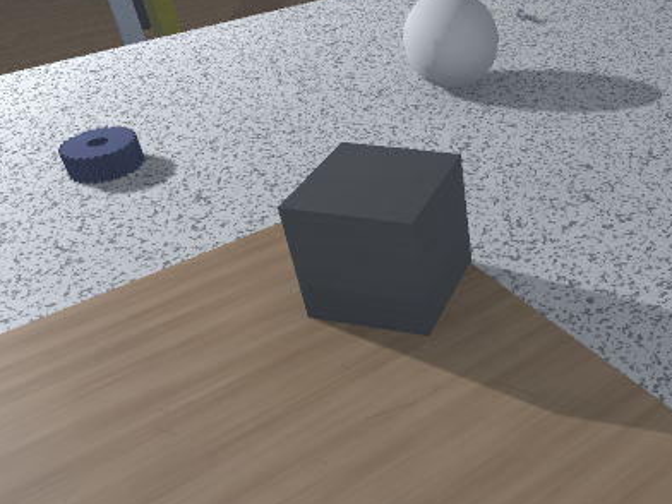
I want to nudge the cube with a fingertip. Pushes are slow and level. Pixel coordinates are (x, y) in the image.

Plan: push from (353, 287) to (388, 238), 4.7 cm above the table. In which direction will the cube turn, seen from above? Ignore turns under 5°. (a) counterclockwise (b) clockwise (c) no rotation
a
